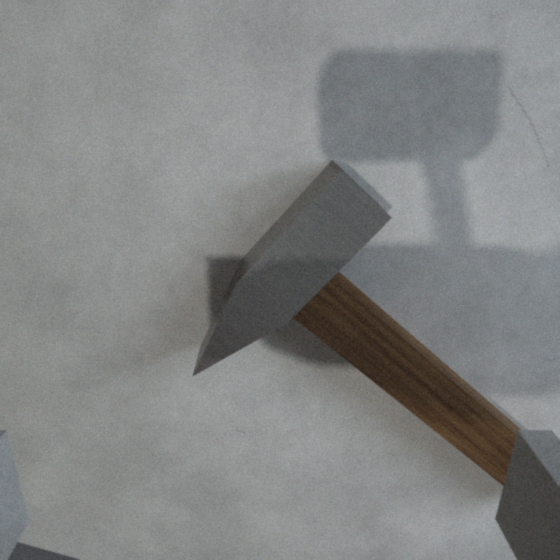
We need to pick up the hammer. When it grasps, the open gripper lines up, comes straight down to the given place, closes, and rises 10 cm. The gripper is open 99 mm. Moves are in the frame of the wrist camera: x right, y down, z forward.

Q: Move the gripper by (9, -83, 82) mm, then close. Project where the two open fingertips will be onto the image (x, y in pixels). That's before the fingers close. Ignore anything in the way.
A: (164, 163) and (423, 167)

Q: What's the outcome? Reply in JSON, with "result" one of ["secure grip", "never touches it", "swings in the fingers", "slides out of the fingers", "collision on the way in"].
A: {"result": "slides out of the fingers"}

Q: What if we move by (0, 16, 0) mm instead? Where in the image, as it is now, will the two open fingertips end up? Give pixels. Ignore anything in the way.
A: (22, 552) and (502, 549)

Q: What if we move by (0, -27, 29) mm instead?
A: (82, 326) and (451, 329)

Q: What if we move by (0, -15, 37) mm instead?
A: (94, 363) and (441, 364)

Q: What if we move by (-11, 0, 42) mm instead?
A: (64, 412) and (398, 413)

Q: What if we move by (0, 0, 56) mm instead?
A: (117, 400) and (421, 401)

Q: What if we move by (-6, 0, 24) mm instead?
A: (52, 432) and (437, 432)
